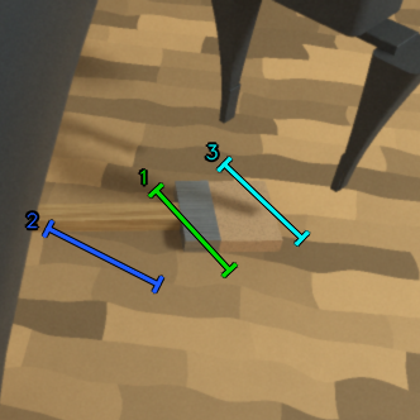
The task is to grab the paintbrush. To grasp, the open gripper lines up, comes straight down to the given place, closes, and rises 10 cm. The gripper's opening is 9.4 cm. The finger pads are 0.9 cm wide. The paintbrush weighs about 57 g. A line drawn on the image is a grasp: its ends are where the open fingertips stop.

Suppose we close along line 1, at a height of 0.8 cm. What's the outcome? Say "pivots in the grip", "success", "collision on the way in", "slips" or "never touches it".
success
